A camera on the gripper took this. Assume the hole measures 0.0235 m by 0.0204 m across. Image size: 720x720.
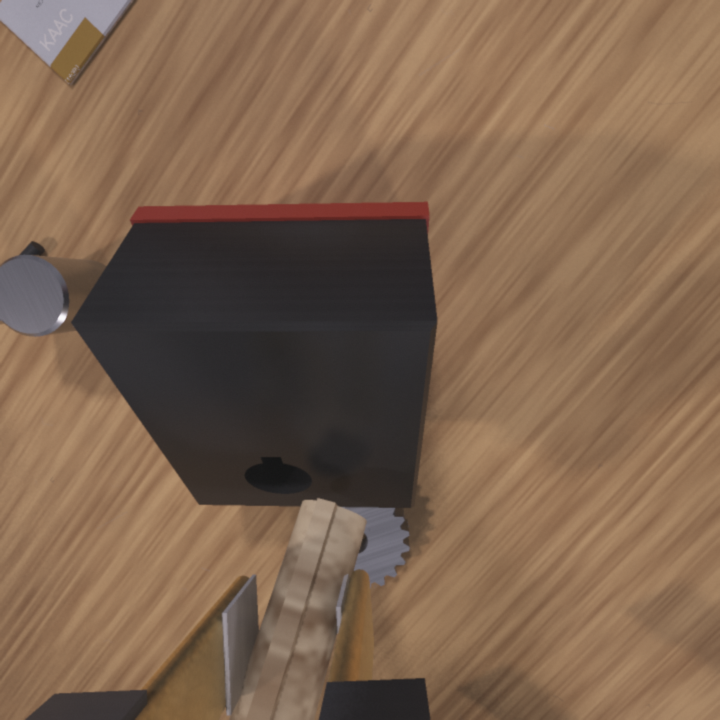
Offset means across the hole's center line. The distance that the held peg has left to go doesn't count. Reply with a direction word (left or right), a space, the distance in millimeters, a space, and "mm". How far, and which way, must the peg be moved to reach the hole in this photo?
left 18 mm
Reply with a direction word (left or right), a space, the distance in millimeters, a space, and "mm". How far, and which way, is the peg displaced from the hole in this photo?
right 18 mm
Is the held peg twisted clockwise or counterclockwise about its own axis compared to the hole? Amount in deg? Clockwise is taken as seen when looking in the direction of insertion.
3° counterclockwise
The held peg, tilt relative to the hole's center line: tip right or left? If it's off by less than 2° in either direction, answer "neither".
right
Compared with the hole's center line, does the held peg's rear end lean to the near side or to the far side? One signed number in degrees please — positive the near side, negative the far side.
-14
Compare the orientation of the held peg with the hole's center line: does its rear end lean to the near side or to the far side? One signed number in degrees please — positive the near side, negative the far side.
-14
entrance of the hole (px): [278, 479]
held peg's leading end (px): [334, 511]
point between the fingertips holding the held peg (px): [303, 612]
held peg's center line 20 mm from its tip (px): [312, 585]
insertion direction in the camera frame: [0.03, -0.75, 0.66]
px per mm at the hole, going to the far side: 1.5
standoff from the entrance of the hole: 9 mm
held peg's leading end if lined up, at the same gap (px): [273, 508]
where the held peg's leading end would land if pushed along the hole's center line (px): [336, 482]
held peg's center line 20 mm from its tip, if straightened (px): [329, 585]
